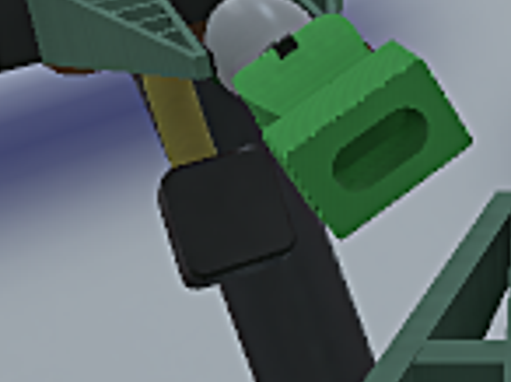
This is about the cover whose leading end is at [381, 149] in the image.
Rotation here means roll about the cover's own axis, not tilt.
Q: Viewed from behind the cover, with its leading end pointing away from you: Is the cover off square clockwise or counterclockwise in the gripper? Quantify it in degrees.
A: 21° clockwise
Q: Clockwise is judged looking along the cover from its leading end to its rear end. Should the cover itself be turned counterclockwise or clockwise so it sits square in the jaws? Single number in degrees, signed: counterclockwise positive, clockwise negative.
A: -21
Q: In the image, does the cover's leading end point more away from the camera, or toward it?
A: toward
